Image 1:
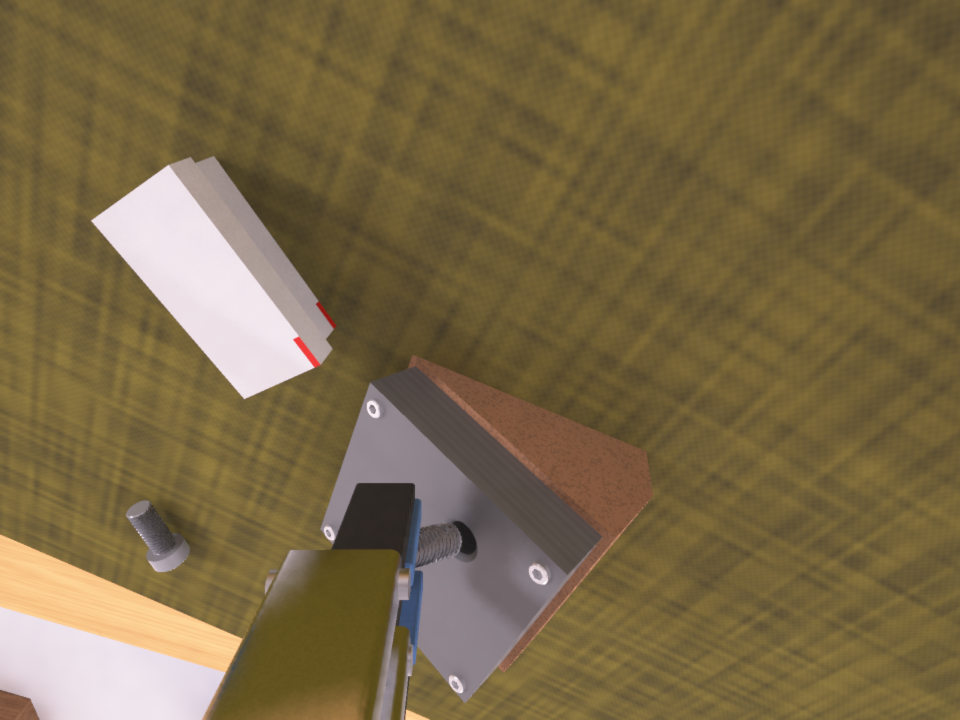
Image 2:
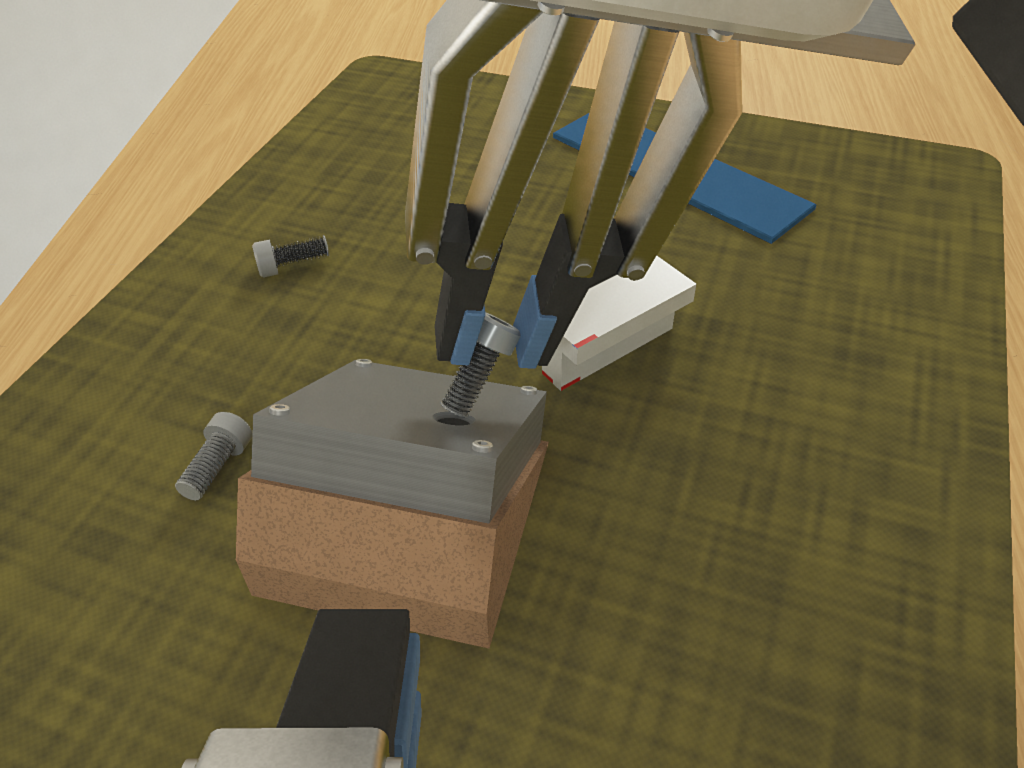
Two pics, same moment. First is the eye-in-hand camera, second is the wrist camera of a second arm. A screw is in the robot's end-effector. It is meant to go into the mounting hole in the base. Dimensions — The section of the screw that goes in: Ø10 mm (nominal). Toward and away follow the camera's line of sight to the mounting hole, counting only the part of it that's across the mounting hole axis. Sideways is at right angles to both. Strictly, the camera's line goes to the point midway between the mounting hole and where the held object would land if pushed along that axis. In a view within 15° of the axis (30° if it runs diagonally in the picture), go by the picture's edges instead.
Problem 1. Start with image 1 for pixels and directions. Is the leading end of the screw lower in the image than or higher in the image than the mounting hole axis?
Higher

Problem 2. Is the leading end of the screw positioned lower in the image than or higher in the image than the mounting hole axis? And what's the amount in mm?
1.8 mm higher

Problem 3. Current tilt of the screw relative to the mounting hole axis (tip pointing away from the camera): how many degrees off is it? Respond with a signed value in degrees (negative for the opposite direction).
16.8

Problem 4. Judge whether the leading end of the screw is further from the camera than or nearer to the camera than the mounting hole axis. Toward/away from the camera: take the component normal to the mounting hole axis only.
Further

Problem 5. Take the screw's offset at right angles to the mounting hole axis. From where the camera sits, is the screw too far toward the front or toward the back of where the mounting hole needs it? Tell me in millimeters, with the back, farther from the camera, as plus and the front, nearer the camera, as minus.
+1.4 mm
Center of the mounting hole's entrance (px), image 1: (458, 540)
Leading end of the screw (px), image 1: (448, 539)
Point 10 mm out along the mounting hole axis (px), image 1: (435, 558)
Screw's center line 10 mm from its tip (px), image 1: (425, 545)
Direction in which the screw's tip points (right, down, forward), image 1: [0.56, 0.12, 0.82]
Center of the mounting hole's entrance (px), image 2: (454, 418)
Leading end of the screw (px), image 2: (453, 410)
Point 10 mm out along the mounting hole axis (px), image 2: (457, 387)
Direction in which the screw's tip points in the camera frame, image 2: [-0.46, 0.87, 0.15]
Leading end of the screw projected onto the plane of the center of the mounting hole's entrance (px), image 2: (453, 416)
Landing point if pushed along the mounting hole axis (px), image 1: (452, 536)

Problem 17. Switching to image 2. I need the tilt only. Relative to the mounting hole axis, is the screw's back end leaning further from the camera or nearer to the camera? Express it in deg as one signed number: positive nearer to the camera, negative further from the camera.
-4.3
